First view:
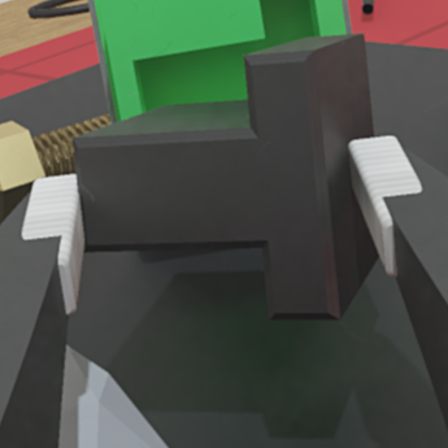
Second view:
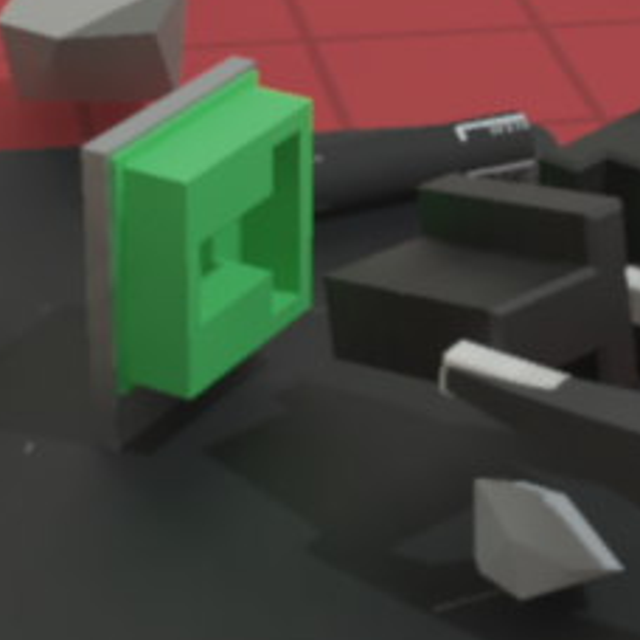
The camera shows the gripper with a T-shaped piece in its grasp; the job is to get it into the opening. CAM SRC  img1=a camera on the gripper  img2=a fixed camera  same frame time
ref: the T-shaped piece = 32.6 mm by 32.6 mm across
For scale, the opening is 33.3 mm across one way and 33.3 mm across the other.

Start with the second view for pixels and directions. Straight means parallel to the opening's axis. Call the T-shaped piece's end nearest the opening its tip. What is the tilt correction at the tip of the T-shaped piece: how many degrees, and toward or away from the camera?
20.3° toward the camera

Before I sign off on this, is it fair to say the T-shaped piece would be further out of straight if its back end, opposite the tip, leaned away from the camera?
No

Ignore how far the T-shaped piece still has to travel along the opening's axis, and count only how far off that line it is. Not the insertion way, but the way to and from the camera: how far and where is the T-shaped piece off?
5 mm too far from the camera

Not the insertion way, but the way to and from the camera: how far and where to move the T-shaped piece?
5 mm closer to the camera

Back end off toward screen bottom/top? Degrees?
Toward screen top, 2.5°

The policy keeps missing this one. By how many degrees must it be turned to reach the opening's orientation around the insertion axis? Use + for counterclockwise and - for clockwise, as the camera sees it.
2.5°
